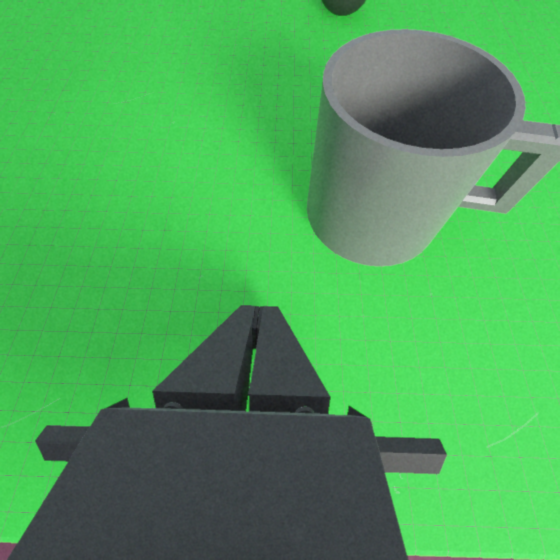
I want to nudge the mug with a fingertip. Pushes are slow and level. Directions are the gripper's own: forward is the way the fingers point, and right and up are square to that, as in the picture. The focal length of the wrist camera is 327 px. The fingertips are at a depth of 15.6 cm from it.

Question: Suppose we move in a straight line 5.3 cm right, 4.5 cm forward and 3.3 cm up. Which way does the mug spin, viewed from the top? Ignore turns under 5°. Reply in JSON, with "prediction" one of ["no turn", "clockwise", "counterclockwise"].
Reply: {"prediction": "no turn"}

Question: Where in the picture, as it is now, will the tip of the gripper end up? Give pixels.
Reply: (361, 222)
